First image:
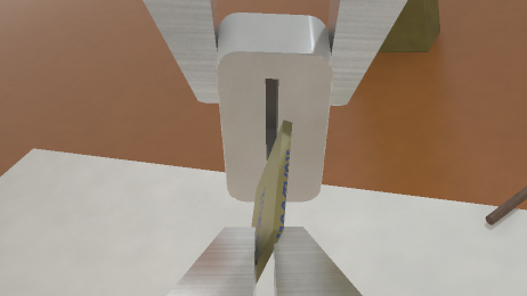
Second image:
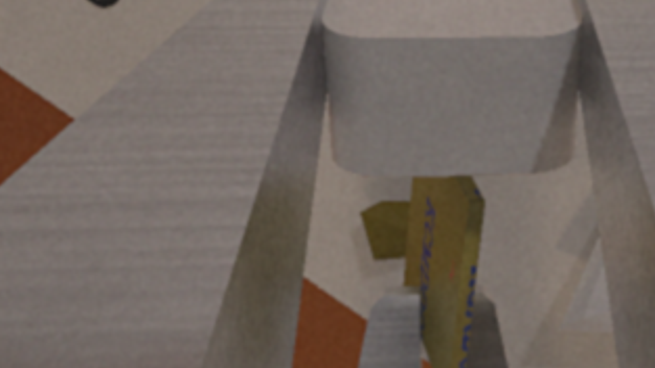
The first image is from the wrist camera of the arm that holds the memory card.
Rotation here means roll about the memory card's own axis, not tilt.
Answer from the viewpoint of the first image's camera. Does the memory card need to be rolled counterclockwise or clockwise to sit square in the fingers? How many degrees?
16 degrees counterclockwise
